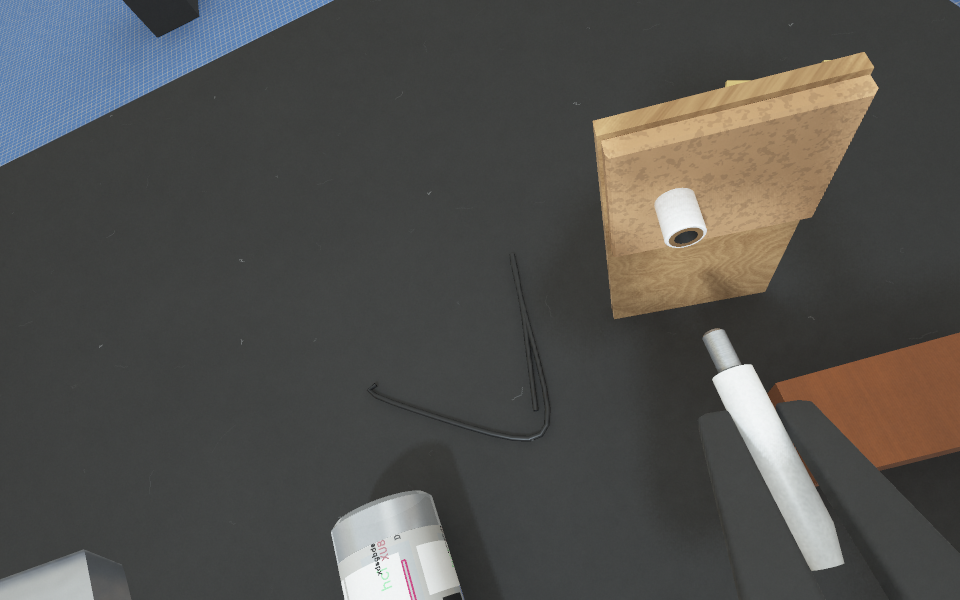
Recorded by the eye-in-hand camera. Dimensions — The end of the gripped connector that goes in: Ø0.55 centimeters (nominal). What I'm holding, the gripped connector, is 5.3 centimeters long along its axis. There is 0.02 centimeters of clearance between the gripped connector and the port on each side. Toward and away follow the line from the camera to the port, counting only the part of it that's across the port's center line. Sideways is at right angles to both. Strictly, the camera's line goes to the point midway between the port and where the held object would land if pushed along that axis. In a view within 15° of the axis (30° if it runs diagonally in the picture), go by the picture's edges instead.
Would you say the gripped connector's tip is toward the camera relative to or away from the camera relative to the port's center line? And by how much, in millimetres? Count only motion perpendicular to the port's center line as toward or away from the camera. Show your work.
Tip at (712, 332), port at (685, 237)
Gap along the axis ≈ 25.2 mm
Pushed straight in, it lands at (685, 246)
Its miss has a component of 8.3 px away from the camera
Scale that way ≈ 1.85 px/mm
Offset = 8.3 / 1.85 = 4.5 mm
Answer: Away, 4.5 mm
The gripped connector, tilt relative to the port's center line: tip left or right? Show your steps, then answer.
Tip at (712, 332)
50 mm back along its center line: (820, 552)
If it were straight, that would be at (782, 558)
The difference has a component of 38.9 px right
At about 5.57 px/mm, that's 38.9 / 5.57 = 7.0 mm
Its rear end leans asin(7.0 / 50) = 8° that way, so its tip points left
Answer: Left
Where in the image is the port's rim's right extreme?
(697, 233)
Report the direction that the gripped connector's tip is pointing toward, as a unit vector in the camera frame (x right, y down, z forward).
[-0.22, -0.85, 0.48]
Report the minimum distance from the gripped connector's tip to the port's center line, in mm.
4.6 mm
